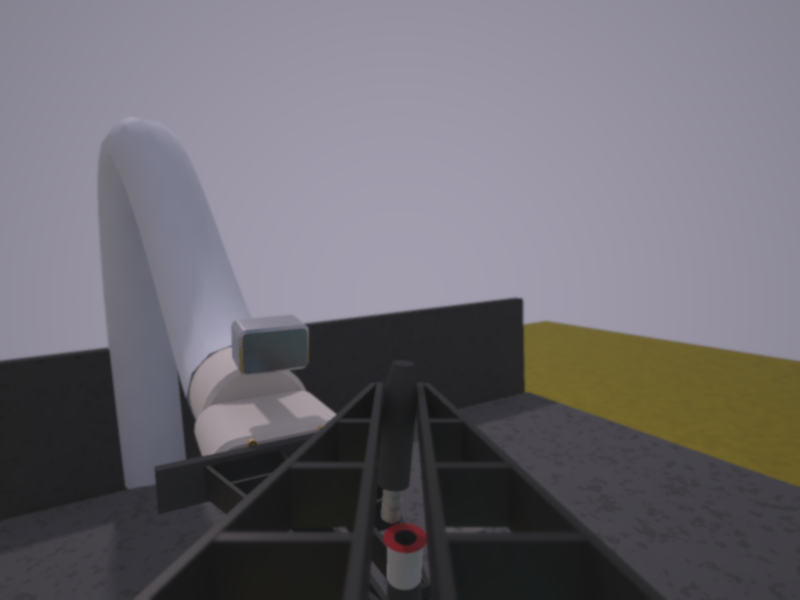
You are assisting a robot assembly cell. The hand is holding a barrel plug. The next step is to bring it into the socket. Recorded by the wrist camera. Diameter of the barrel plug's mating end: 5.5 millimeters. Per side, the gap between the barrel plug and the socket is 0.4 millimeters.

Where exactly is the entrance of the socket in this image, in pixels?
(405, 537)
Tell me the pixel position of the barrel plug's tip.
(390, 519)
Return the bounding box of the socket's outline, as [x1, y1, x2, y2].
[393, 530, 416, 545]
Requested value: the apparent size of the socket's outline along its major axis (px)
23 px
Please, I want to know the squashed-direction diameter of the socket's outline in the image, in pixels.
16 px
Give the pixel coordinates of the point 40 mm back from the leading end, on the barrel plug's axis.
(401, 383)
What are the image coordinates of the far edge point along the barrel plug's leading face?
(390, 515)
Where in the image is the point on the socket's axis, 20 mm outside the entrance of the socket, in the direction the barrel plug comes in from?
(407, 470)
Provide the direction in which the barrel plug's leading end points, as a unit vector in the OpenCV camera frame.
[-0.08, 0.99, 0.14]
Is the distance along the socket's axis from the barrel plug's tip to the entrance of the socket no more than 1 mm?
Yes
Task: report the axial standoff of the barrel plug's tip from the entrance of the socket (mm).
0 mm
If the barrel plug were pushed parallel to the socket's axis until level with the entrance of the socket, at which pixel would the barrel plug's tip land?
(390, 520)
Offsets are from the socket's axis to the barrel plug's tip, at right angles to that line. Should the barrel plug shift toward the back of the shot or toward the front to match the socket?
Toward the front
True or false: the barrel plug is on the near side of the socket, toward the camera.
False
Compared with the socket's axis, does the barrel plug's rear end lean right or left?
Right
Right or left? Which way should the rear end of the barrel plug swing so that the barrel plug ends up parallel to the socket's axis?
Left
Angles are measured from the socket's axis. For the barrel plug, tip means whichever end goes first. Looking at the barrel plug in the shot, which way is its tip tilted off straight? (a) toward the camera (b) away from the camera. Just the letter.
a
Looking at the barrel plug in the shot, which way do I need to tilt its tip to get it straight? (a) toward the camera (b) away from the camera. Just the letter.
b
